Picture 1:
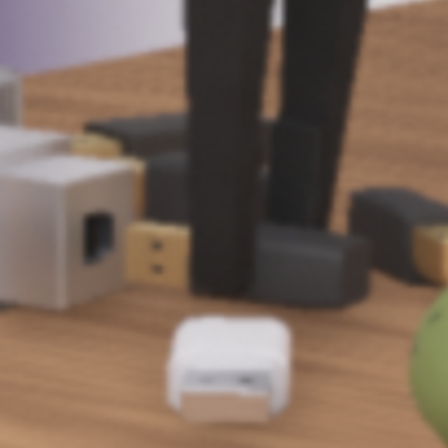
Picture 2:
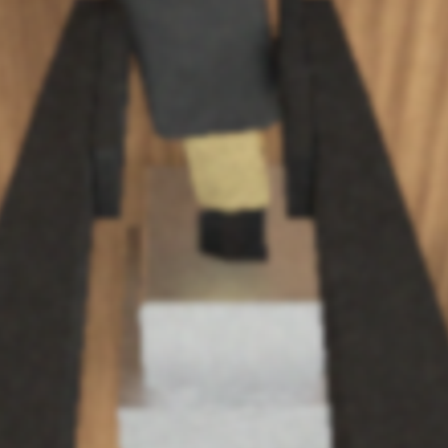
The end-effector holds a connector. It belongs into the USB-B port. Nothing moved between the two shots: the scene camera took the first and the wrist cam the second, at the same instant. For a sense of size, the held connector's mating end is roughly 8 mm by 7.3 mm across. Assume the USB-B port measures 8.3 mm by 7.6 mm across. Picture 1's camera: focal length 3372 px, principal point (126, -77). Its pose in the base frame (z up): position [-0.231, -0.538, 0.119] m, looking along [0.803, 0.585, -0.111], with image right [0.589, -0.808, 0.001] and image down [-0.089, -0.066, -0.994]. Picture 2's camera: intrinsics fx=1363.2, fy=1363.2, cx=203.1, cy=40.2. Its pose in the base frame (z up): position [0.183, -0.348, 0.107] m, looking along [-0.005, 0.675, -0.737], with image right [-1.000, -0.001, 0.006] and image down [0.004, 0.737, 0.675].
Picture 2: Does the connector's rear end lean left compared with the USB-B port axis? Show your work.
Tip at (233, 181)
20 mm back along its center line: (205, 42)
If it were straight, that would be at (236, 41)
The difference has a component of 31.8 px left
At about 10.51 px/mm, that's 31.8 / 10.51 = 3.0 mm
Its rear end leans asin(3.0 / 20) = 9° that way, so its tip points right
Answer: Yes
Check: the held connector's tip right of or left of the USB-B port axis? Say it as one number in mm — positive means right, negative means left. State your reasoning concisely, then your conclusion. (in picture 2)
Tip at (233, 181), USB-B port at (232, 231)
Gap along the axis ≈ 6.8 mm
Pushed straight in, it lands at (232, 223)
Its miss has a component of 0.5 px right
Scale that way ≈ 9.25 px/mm
Offset = 0.5 / 9.25 = 0.1 mm
Answer: 0.1
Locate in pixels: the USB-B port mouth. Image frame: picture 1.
(98, 236)
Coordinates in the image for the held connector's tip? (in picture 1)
(134, 249)
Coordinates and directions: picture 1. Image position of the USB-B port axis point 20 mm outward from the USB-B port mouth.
(205, 252)
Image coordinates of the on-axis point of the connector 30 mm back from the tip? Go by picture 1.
(313, 269)
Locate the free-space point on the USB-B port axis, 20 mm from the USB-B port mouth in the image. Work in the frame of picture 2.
(235, 100)
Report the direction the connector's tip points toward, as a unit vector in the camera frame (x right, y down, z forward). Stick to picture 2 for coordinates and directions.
[0.15, 0.73, 0.66]
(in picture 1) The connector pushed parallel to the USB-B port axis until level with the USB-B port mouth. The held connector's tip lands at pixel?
(98, 243)
